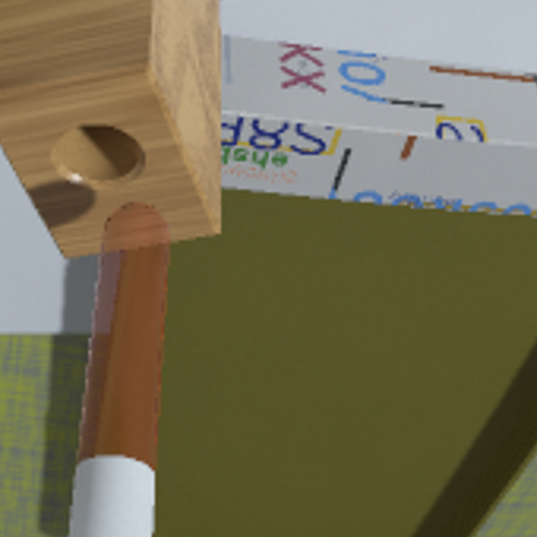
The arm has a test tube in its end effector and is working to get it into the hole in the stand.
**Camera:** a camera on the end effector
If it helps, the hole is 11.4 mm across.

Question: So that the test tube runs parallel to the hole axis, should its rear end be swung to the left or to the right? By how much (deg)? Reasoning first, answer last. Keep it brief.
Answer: Tip at (138, 211)
30 mm back along its center line: (121, 400)
If it were straight, that would be at (128, 401)
The difference has a component of 6.4 px to the left
At about 8.64 px/mm, that's 6.4 / 8.64 = 0.7 mm
Its rear end leans asin(0.7 / 30) = 1° that way, so its tip points to the right
So: right, 1°
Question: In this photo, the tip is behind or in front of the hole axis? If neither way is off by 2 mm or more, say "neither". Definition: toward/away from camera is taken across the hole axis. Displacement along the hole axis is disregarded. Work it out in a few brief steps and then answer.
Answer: Tip at (138, 211), hole at (97, 157)
Gap along the axis ≈ 8.1 mm
Pushed straight in, it lands at (141, 167)
Its miss has a component of 5.6 px away from the viewer
Scale that way ≈ 4.91 px/mm
Offset = 5.6 / 4.91 = 1.1 mm
So: neither
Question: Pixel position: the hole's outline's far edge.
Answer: (95, 185)
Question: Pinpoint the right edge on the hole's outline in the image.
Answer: (138, 161)
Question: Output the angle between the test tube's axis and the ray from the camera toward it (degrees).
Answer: 49°
